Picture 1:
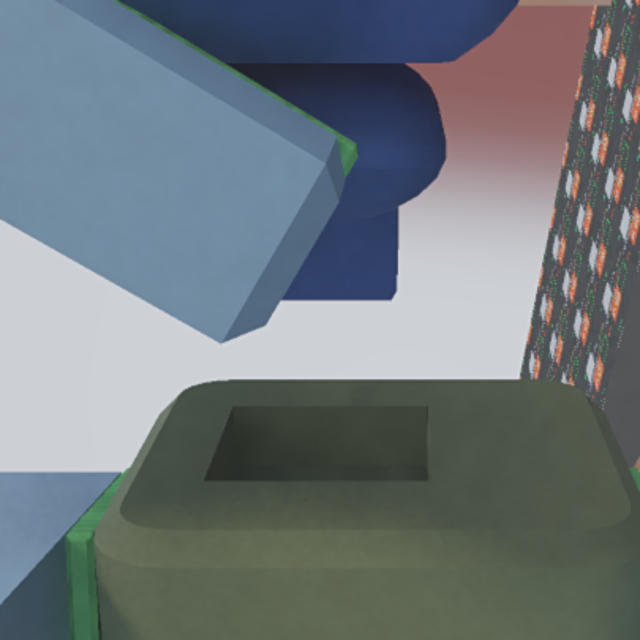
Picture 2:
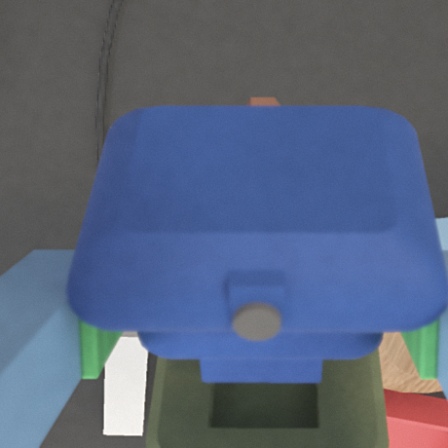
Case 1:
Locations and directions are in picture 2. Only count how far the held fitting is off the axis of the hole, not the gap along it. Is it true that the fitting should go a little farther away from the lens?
Yes

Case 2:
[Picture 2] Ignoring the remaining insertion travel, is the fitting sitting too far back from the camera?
No.
